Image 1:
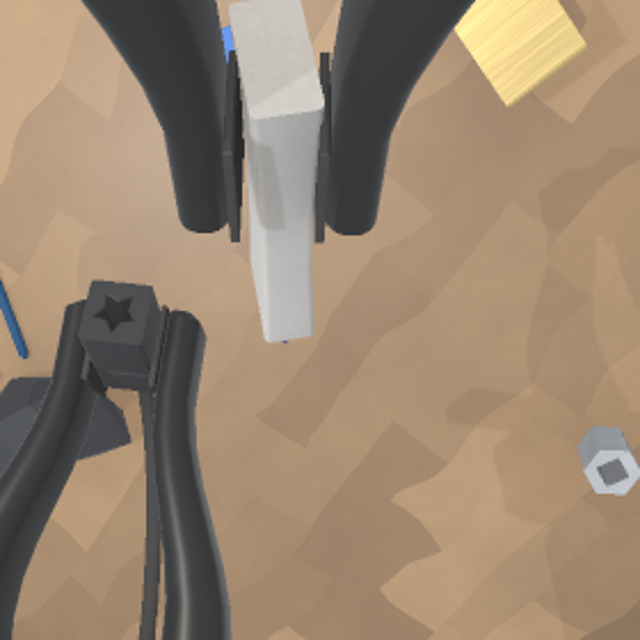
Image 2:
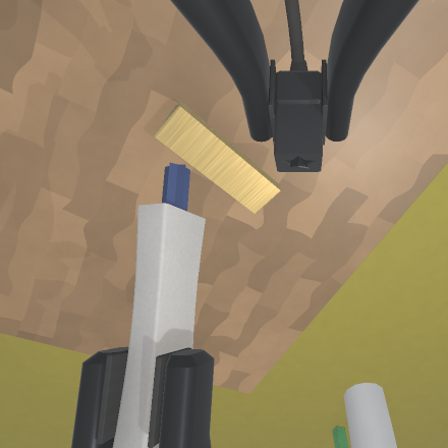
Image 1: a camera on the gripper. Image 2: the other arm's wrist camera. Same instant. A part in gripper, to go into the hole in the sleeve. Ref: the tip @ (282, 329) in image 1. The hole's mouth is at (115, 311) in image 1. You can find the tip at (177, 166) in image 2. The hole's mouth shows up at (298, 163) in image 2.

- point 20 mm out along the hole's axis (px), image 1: (90, 253)
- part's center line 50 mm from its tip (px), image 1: (277, 144)
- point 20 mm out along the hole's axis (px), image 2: (298, 237)
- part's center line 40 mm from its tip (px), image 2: (164, 325)
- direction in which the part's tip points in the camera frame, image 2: [0.00, -0.98, 0.22]
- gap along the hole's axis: 1.1 mm
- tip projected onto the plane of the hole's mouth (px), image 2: (178, 162)
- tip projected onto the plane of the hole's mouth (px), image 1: (282, 332)
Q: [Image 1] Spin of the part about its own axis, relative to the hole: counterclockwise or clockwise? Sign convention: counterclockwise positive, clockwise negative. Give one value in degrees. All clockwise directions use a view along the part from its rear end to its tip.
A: 17
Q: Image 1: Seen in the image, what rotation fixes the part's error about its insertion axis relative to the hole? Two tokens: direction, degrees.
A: clockwise 17
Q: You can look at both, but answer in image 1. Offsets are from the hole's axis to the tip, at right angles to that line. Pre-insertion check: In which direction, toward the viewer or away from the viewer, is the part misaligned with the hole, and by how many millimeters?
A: Toward the viewer, 12.2 mm
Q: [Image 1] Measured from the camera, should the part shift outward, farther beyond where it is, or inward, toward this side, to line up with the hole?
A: Outward
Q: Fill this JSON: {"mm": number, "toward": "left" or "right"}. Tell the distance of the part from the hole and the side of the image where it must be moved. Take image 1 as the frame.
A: {"mm": 29.1, "toward": "left"}
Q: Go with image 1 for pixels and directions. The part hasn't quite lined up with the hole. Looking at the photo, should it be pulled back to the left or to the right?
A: It should be pulled back to the left.
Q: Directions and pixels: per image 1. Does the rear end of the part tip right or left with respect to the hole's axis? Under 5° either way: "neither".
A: neither
